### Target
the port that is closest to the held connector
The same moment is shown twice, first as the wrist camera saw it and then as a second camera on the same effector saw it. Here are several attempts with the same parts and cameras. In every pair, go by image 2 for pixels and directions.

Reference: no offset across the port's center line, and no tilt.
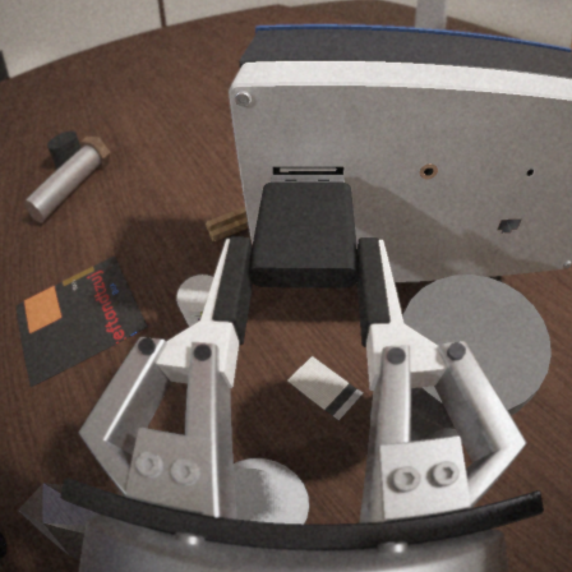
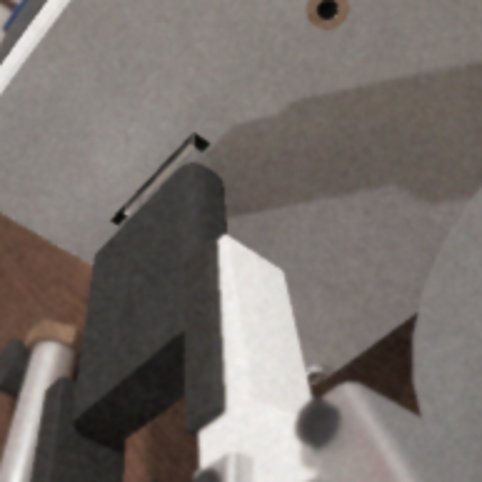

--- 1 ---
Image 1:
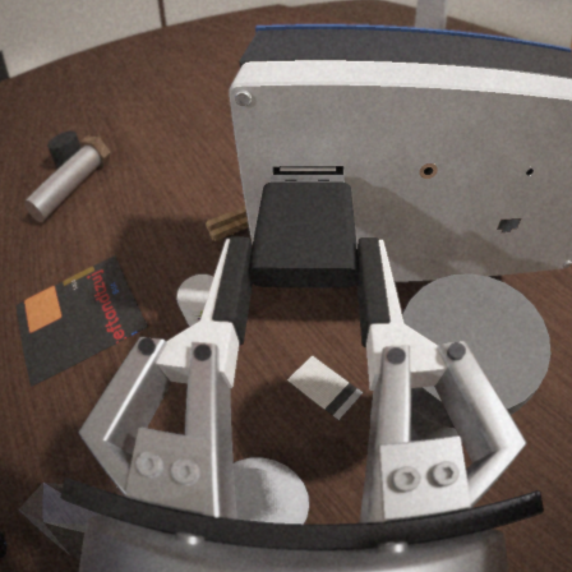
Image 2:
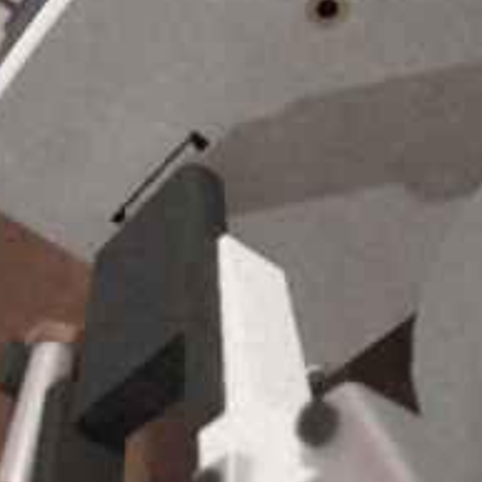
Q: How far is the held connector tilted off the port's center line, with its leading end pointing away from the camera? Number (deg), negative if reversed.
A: 0
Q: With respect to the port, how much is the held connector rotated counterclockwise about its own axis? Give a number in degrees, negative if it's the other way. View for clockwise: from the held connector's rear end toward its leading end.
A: 0
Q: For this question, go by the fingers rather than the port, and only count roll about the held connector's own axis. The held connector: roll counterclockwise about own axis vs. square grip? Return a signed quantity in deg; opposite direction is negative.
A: 0
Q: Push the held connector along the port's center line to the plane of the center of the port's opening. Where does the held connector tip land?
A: [158, 182]
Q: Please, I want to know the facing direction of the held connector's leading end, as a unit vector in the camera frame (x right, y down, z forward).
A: [0.00, -0.61, 0.80]

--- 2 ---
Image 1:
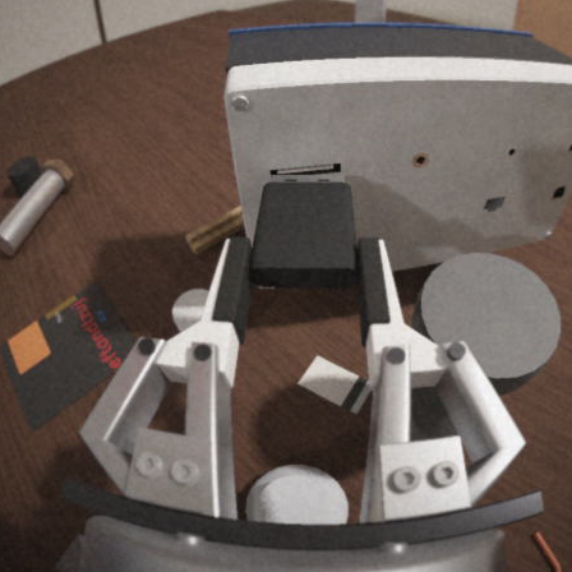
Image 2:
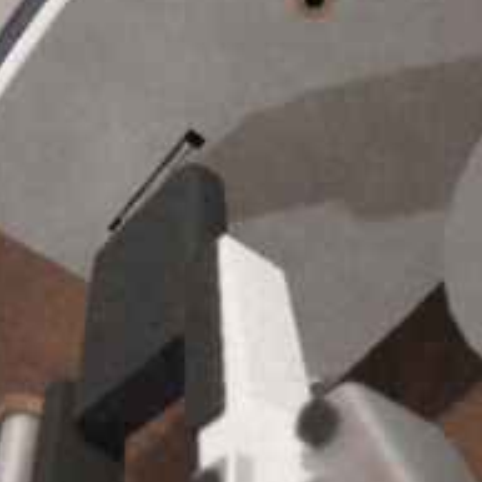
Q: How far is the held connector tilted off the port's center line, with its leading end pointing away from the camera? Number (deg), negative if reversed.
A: -7
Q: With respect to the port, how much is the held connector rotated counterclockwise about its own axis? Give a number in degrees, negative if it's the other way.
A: 0
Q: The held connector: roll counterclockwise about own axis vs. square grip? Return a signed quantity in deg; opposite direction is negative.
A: 0
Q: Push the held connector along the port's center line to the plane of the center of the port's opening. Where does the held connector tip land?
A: [155, 185]
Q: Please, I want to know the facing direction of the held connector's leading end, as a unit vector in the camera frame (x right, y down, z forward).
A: [0.00, -0.61, 0.80]

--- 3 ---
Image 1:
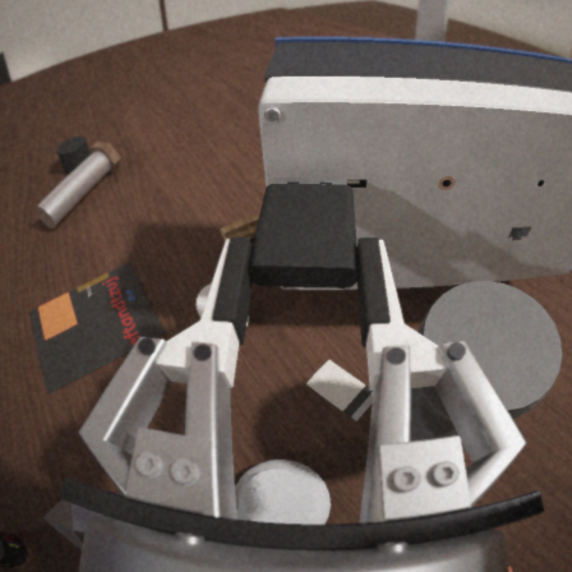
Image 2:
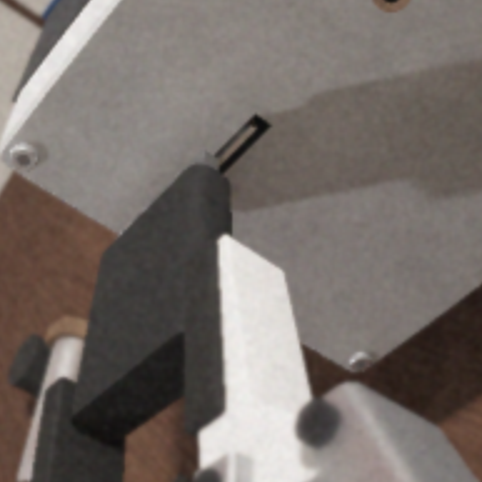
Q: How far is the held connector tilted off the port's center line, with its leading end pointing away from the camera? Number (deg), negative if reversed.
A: 0
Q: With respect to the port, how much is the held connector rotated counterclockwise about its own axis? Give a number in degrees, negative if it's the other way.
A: 0
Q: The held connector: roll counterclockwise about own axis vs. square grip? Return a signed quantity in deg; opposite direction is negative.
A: 0
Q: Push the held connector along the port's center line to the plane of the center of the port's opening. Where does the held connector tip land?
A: [166, 179]
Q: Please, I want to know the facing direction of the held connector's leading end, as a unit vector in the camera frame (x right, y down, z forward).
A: [0.04, -0.60, 0.80]

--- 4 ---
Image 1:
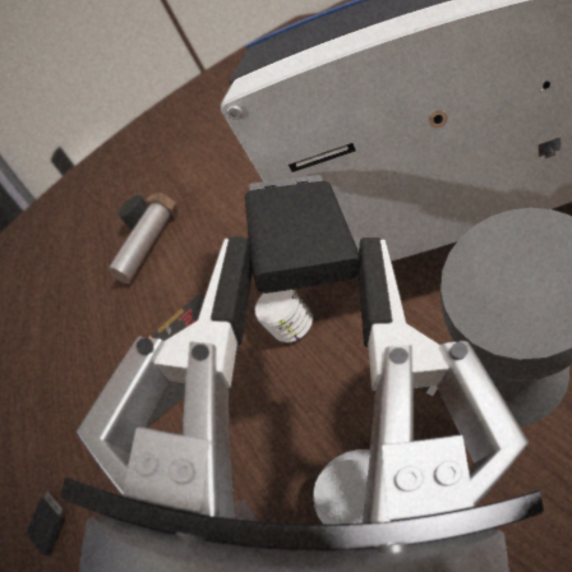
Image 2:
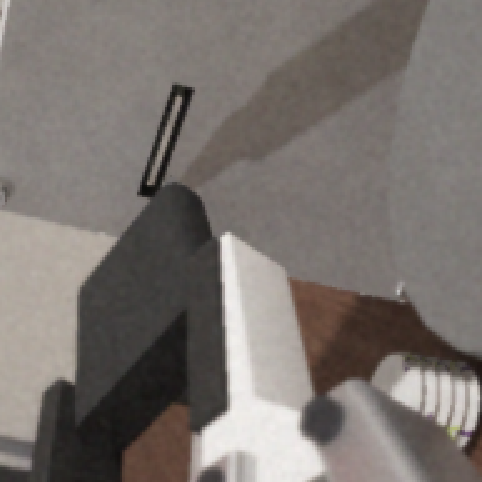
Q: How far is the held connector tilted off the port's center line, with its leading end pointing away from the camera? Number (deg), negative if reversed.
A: 12
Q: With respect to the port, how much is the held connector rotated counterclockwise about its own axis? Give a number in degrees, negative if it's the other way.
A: -22
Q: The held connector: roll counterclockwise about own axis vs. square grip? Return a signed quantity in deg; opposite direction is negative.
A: 0
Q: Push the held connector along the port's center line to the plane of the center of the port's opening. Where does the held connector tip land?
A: [139, 197]
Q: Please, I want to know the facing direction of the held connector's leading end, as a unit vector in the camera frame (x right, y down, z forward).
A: [-0.11, -0.44, 0.89]
